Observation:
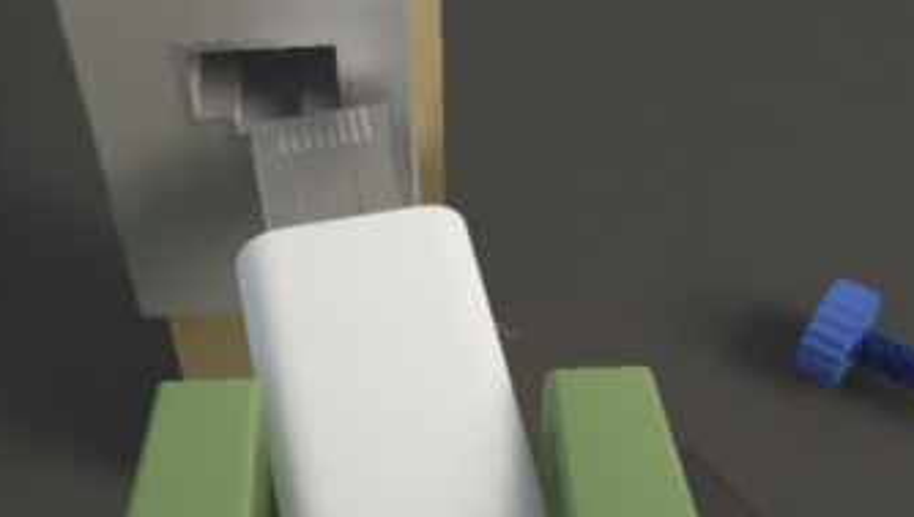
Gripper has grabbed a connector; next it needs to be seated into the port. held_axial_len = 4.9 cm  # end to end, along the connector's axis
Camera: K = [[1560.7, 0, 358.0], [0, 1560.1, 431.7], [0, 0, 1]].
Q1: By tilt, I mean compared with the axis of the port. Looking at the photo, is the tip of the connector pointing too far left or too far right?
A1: It's pointing too far left.

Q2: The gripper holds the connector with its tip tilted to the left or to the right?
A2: The tip is tilted to the left.

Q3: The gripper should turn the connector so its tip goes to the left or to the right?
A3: So the tip goes to the right.

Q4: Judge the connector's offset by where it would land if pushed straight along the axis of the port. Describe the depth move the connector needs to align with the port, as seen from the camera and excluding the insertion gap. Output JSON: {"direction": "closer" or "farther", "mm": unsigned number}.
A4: {"direction": "closer", "mm": 4.4}

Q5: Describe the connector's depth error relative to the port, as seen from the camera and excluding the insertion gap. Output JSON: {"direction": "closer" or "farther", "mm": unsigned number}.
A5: {"direction": "farther", "mm": 4.4}

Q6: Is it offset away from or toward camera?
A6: Away

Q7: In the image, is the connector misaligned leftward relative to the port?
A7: No
